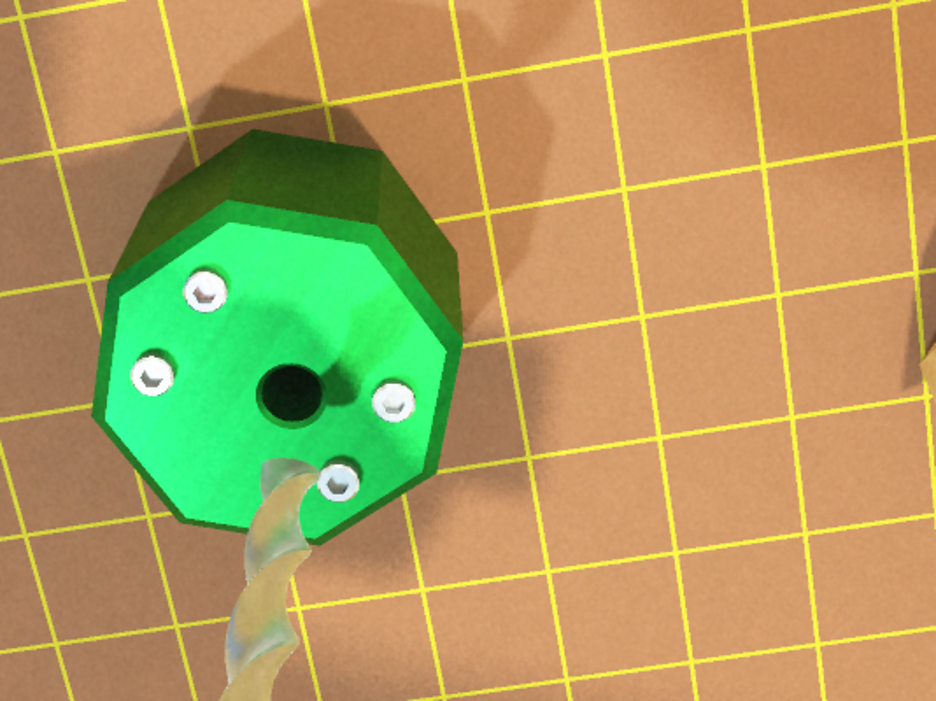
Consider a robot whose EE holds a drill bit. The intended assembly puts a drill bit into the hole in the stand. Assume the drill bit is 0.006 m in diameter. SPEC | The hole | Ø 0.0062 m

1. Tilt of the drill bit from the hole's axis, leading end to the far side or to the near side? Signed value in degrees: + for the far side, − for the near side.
0
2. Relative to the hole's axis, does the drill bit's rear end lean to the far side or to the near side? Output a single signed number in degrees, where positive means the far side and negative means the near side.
0
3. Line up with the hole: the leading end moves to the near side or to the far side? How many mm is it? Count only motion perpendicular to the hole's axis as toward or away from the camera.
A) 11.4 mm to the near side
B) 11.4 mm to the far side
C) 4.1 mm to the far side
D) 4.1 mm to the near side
D
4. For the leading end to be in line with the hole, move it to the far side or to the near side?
near side
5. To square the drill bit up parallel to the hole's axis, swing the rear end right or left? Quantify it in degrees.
0°
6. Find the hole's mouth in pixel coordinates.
(291, 396)
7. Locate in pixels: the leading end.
(291, 470)
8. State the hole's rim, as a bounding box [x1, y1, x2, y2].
[261, 368, 321, 424]
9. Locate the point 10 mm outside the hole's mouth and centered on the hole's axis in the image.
(284, 438)
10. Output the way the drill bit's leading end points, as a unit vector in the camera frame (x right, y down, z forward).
[0.04, -0.33, 0.94]
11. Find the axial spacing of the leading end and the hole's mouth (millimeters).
8.3 mm
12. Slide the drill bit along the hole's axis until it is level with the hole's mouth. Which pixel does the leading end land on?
(297, 434)
